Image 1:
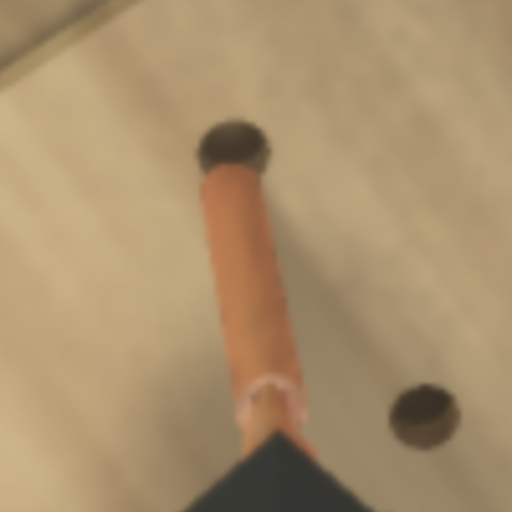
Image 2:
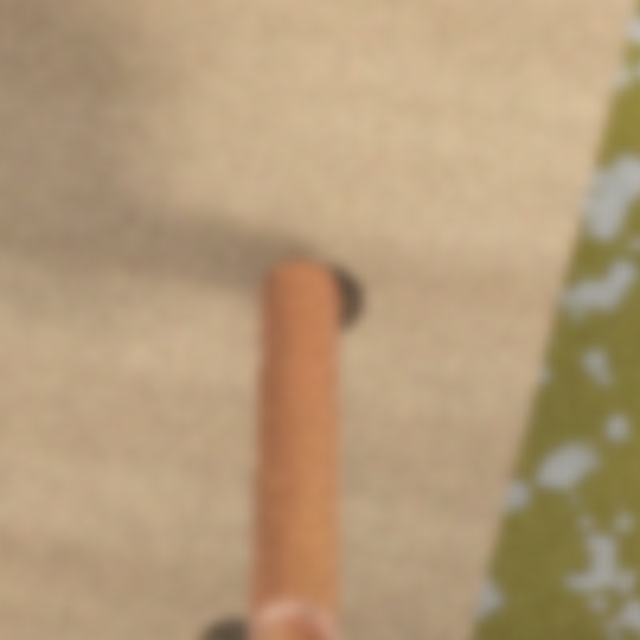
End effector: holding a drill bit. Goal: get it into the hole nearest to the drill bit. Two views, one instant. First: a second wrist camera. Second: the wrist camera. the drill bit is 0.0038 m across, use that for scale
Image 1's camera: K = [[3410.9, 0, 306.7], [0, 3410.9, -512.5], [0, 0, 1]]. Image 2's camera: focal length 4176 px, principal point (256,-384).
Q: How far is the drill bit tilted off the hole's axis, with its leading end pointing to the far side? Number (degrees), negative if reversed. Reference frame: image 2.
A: 0
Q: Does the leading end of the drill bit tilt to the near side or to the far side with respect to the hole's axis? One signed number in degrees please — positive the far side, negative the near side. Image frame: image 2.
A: 0
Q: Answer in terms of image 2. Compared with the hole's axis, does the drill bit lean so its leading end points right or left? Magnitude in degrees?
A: 1° right
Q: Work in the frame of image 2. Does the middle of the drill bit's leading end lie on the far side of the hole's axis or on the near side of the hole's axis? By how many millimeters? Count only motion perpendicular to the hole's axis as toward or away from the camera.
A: 1.5 mm to the near side
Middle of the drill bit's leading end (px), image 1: (230,189)
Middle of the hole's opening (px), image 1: (234,153)
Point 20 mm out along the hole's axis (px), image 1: (259,305)
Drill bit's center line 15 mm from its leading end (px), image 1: (252,306)
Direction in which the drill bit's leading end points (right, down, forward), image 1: [-0.10, -0.23, 0.97]
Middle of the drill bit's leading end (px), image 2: (298,289)
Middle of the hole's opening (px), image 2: (320,301)
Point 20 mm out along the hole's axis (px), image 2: (327,554)
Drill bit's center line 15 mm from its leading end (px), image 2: (296,475)
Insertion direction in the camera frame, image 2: [0.00, -0.41, 0.91]
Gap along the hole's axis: 1.2 mm
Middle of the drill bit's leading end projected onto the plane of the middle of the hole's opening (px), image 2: (298,276)
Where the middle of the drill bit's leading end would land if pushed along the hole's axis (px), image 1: (229,181)
